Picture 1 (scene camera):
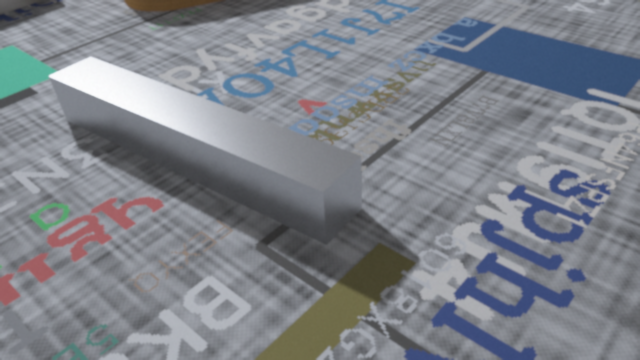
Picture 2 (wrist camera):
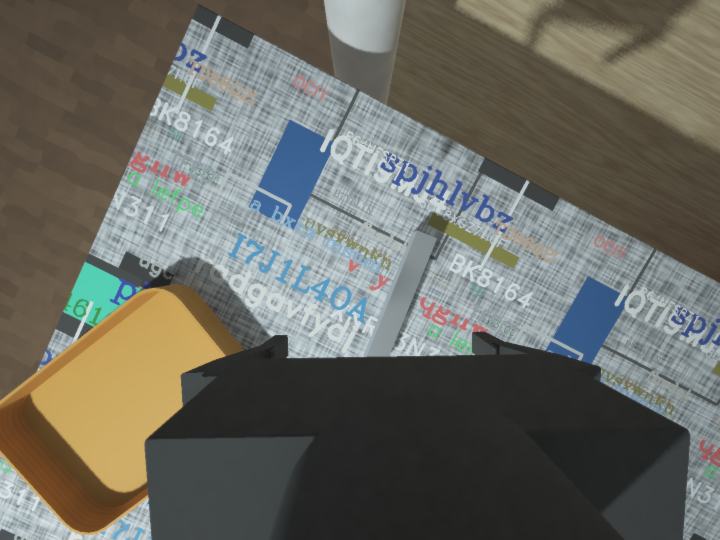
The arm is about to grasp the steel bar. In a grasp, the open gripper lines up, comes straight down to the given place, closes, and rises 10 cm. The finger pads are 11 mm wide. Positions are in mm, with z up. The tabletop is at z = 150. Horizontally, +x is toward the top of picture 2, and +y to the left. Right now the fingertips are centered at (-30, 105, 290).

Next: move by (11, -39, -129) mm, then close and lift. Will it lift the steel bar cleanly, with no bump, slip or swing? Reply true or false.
false
